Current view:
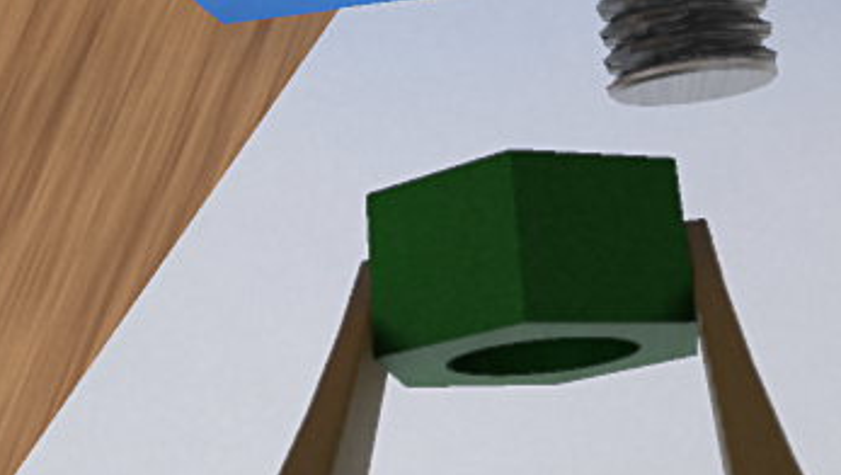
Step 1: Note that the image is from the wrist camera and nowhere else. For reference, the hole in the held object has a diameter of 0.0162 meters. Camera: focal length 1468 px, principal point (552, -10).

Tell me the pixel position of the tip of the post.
(694, 88)
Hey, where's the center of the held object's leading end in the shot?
(529, 198)
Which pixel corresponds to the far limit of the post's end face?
(691, 103)
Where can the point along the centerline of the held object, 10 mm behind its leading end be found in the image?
(539, 313)
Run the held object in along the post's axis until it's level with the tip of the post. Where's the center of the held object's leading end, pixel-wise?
(518, 103)
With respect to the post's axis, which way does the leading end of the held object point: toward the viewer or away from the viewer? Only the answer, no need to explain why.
Away
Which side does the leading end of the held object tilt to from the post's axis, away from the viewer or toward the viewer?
Away
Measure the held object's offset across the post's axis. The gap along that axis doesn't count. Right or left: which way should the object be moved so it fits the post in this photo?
right
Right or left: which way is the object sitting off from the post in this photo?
left
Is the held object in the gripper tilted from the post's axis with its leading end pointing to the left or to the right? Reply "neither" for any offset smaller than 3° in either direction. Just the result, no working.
neither
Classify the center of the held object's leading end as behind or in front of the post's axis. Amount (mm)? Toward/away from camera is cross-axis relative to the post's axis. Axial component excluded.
In front, 3.4 mm
